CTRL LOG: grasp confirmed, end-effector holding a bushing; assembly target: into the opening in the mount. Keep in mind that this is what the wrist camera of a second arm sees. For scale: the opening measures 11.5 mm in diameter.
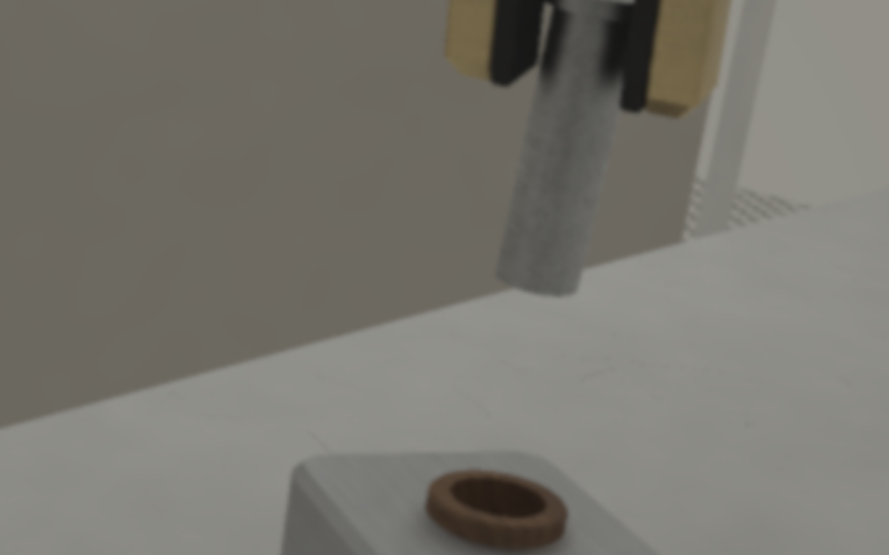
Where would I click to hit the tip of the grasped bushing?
x=536, y=280
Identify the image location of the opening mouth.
x=498, y=497
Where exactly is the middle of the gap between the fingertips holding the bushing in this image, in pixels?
x=576, y=88
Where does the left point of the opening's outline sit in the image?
x=450, y=487
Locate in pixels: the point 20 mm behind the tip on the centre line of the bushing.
x=575, y=108
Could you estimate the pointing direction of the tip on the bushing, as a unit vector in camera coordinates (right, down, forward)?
[-0.16, 0.92, 0.37]
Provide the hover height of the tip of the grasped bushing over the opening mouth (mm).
27
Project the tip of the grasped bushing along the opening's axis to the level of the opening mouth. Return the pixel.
x=497, y=497
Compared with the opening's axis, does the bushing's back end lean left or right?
Right
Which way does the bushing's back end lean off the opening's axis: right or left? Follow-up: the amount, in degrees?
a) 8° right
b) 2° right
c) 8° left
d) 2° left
b
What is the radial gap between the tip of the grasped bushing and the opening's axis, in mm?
0
